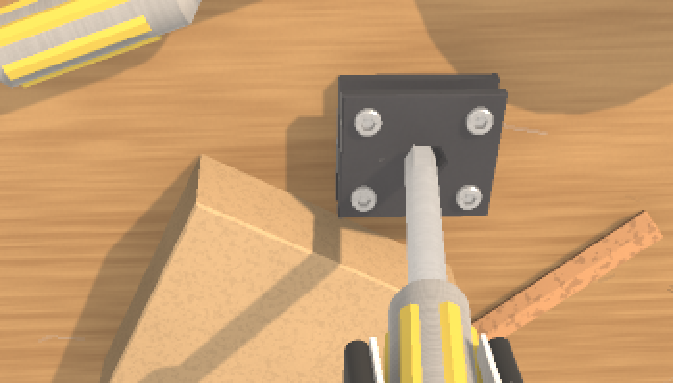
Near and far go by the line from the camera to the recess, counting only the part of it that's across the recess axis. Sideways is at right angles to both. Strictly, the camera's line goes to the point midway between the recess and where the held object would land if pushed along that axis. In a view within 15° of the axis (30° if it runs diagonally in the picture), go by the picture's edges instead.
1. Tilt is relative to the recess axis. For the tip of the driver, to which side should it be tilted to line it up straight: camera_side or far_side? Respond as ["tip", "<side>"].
["tip", "camera_side"]

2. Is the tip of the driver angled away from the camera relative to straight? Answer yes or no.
yes

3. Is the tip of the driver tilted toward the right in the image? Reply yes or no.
yes

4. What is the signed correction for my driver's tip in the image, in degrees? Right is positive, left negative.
-6°

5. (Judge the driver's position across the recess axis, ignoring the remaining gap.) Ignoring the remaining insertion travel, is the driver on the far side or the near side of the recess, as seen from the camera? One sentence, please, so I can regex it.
It is on the near side.

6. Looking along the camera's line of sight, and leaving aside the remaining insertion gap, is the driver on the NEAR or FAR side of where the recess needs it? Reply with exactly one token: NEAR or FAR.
NEAR

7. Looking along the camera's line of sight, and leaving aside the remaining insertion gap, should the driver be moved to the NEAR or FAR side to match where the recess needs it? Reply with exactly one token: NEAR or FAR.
FAR

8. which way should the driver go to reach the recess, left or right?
right

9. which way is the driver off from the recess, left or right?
left
